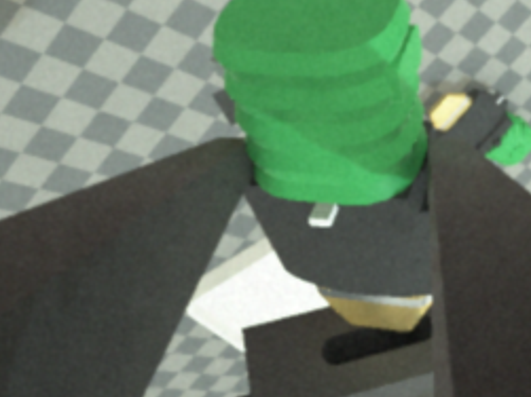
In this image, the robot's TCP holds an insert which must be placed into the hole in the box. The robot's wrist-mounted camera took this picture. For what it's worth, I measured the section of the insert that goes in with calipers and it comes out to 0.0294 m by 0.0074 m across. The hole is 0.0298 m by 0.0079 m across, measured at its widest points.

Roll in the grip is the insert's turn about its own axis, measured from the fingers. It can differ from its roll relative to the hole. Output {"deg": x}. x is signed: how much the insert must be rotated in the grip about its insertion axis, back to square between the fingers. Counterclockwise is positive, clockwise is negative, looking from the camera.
{"deg": 13}
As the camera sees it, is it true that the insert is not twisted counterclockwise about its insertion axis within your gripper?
Yes
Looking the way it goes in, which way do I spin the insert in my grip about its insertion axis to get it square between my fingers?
Counterclockwise
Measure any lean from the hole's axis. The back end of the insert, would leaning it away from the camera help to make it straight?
No
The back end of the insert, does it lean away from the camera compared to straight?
Yes
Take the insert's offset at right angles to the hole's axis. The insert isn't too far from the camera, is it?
Yes, it is.
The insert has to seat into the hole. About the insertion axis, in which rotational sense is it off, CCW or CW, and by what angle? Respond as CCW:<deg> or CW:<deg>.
CW:28
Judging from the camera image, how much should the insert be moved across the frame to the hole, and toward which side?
0.9 mm toward the left
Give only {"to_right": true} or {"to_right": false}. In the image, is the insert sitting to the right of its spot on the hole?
{"to_right": true}
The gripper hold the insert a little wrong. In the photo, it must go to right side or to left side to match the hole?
Left side
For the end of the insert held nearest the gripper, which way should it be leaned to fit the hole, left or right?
right
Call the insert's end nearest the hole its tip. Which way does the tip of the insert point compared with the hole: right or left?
Right
